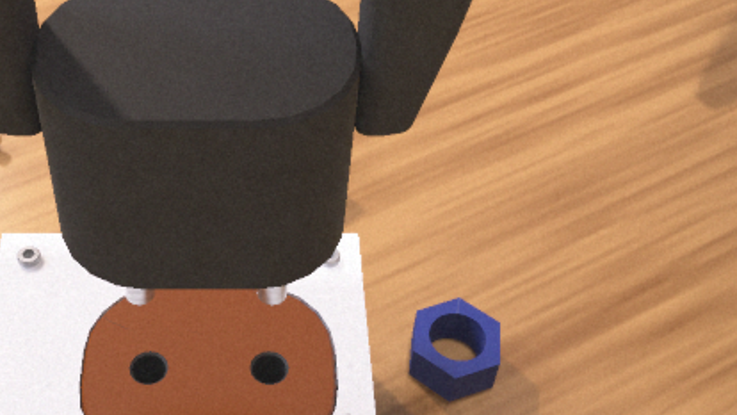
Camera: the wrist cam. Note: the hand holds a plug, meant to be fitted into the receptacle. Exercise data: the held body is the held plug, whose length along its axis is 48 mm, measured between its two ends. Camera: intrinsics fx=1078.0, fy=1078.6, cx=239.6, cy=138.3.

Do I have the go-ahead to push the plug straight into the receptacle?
Yes. It's lined up and straight, so guide it straight in.
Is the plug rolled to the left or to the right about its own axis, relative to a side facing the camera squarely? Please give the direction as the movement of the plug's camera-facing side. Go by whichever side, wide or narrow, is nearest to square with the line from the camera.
left
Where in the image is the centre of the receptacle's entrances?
(209, 367)
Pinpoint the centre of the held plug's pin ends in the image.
(206, 294)
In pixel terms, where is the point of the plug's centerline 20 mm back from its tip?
(202, 204)
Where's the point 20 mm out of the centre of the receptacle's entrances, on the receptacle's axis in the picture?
(206, 292)
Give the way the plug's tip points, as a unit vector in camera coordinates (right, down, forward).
[0.00, 0.70, 0.72]
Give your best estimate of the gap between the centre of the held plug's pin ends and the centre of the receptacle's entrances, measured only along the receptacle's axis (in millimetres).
19.3 mm
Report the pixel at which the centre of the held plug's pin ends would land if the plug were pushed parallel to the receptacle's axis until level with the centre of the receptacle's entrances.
(209, 367)
